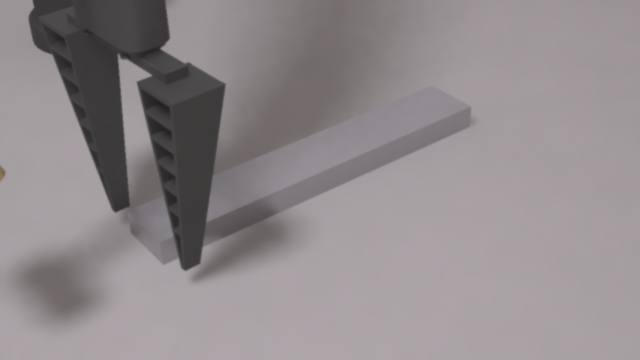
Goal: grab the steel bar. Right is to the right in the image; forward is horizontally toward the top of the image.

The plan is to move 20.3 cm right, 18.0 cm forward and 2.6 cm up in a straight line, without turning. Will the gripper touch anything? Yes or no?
No
